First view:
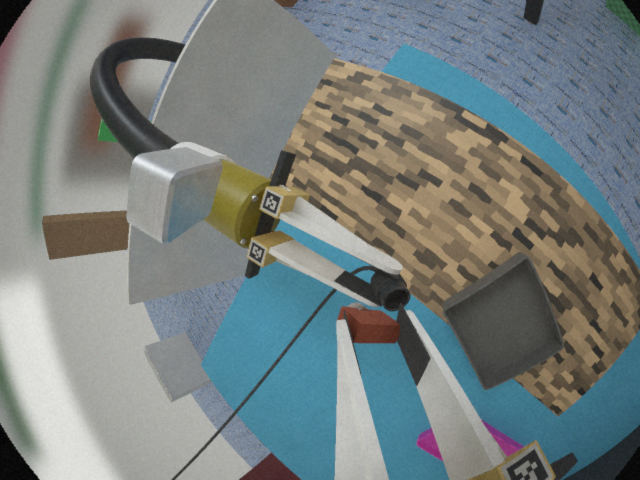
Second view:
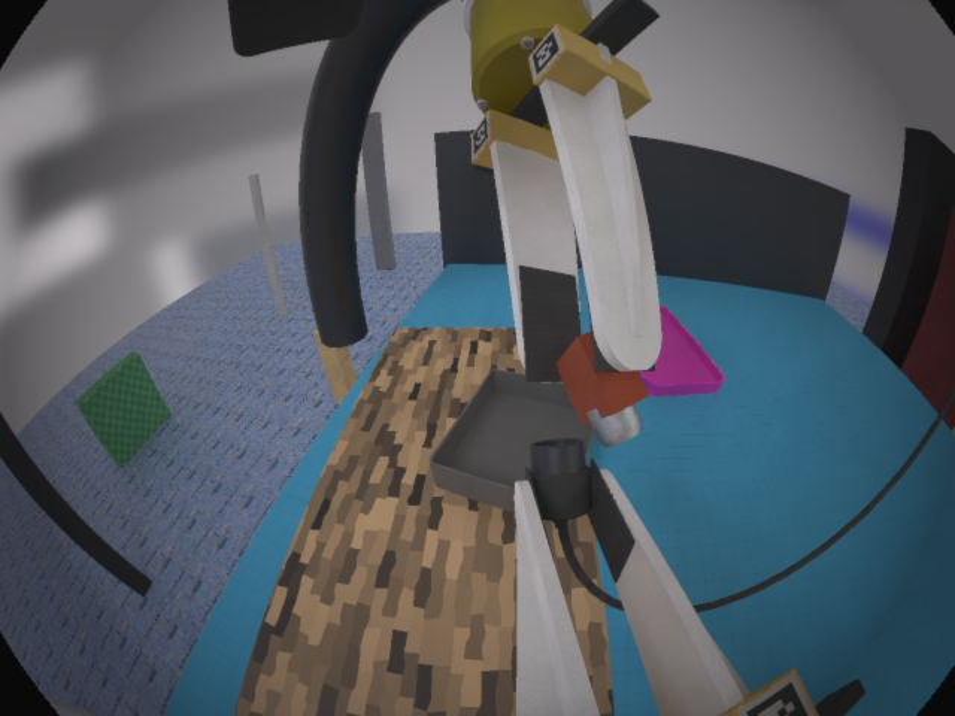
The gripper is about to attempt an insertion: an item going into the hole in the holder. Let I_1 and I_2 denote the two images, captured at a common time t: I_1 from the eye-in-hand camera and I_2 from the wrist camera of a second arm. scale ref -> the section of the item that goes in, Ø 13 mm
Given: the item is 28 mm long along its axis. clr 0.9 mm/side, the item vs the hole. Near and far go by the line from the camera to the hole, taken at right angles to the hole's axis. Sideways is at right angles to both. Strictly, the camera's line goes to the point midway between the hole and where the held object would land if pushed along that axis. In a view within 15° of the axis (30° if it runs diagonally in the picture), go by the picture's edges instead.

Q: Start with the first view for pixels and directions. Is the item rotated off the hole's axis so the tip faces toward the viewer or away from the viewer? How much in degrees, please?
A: 6° away
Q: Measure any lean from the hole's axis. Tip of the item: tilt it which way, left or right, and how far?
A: 19° to the right
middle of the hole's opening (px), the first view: (396, 300)
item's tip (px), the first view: (353, 311)
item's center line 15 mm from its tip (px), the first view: (366, 322)
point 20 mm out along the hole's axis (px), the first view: (409, 321)
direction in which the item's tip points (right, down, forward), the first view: [-0.36, -0.13, 0.92]
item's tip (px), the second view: (623, 438)
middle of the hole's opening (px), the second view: (556, 442)
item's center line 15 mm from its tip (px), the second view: (601, 389)
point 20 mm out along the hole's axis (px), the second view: (551, 381)
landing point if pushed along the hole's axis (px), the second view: (624, 446)
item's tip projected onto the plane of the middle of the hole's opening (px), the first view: (352, 309)
